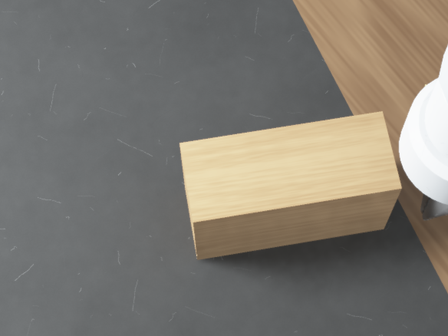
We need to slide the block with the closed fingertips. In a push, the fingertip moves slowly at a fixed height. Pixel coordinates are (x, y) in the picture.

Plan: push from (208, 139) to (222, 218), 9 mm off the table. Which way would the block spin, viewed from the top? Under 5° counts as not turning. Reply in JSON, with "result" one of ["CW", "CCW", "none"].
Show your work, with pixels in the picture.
In the picture, it goes mostly down.
The center of mass is at (286, 188). Projected to the push's height, it's at (284, 203).
The push's line passes left of the center of mass.
Pushing down, left of the center of mass, turns it counterclockwise.
Answer: {"result": "CCW"}
